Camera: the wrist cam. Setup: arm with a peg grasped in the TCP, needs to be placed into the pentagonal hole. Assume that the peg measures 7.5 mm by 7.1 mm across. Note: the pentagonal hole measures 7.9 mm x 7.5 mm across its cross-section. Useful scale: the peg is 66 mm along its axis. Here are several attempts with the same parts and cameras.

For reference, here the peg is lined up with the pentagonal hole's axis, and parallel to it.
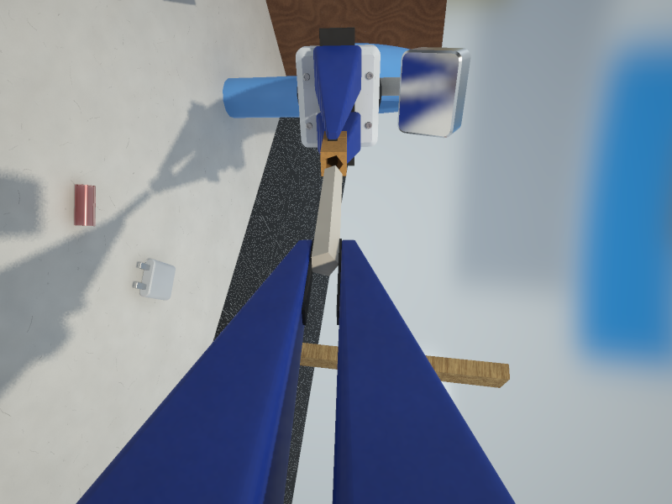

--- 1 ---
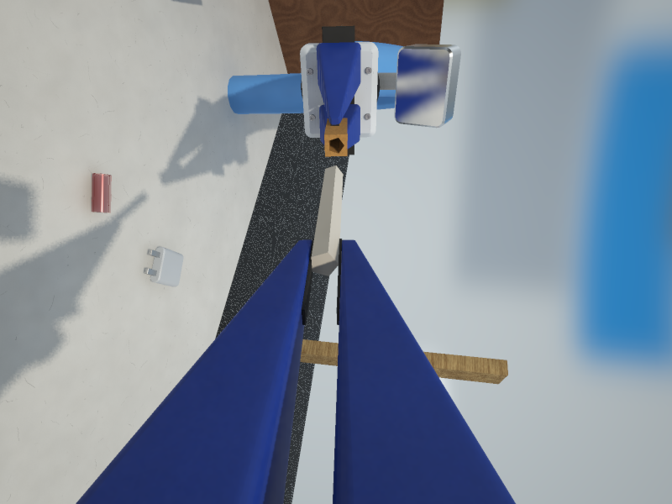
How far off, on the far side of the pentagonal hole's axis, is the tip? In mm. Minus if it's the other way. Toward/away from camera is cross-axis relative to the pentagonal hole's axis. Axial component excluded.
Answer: 0

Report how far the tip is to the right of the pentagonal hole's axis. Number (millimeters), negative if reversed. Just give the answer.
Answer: 0

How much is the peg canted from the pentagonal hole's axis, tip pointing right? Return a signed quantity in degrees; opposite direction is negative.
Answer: 0

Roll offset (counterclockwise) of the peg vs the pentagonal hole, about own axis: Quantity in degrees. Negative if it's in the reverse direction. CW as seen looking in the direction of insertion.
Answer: 0

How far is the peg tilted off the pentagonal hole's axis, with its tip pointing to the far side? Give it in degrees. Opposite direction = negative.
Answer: 0

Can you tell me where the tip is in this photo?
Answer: (333,174)
